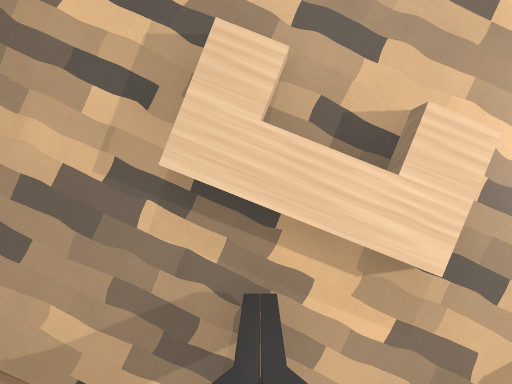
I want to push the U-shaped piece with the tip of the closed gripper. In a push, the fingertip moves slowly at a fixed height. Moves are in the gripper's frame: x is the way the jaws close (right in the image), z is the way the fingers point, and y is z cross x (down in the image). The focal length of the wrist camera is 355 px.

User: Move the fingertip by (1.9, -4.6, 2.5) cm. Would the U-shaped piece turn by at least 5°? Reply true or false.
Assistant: false

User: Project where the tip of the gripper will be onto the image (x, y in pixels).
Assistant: (308, 182)

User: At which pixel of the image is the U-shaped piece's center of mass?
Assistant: (321, 160)

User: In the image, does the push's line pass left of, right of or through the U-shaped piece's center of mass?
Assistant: Through it

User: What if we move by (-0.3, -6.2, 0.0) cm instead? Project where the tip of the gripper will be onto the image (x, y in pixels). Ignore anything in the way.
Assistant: (252, 176)
